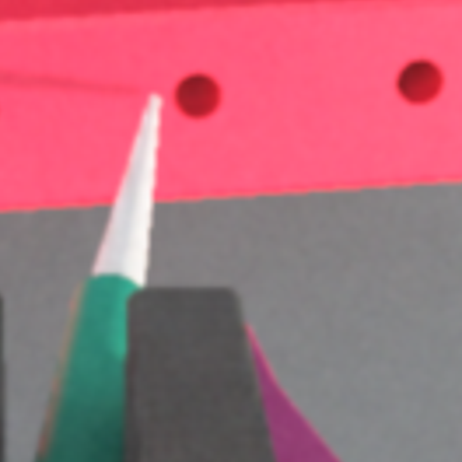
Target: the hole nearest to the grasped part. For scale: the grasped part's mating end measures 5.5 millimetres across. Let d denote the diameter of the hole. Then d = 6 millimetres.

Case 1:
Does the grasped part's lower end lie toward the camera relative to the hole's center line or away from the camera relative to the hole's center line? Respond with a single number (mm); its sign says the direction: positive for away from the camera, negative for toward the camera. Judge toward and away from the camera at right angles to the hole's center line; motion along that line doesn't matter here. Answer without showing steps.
-1.2

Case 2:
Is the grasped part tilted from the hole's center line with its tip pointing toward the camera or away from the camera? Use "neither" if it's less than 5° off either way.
Toward

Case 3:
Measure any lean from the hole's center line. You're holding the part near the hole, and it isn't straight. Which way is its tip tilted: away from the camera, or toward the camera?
toward

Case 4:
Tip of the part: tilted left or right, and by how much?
Right by 10°
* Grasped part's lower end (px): [154, 99]
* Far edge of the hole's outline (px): [201, 119]
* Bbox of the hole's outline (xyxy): [172, 72, 222, 119]
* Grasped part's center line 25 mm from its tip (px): [130, 215]
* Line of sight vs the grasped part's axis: 30°
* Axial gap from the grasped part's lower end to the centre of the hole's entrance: 1.5 mm
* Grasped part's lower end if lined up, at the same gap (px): [198, 100]
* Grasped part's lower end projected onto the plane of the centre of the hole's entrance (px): [153, 95]
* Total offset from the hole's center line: 5.2 mm
